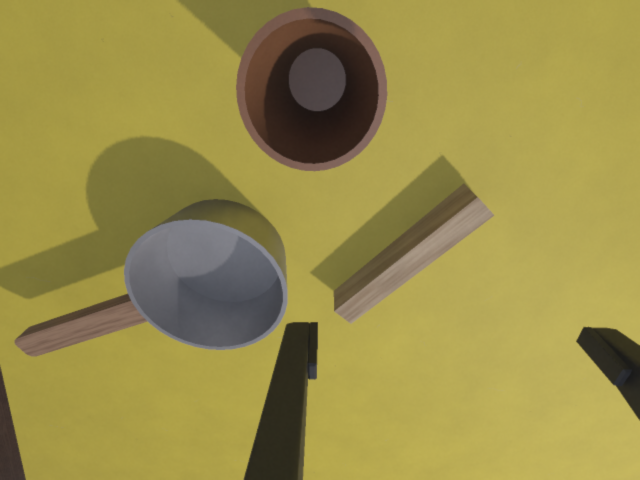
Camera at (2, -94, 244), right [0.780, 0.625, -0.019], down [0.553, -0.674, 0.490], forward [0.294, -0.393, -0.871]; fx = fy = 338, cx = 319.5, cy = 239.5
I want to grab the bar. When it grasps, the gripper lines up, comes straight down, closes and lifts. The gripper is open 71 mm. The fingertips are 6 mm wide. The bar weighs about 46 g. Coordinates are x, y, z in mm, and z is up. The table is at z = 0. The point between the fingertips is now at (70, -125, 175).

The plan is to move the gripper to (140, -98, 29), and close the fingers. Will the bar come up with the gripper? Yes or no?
No

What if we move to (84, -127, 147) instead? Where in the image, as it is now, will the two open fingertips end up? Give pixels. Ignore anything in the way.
(348, 295) and (546, 298)

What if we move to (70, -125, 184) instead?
(317, 354) and (602, 360)
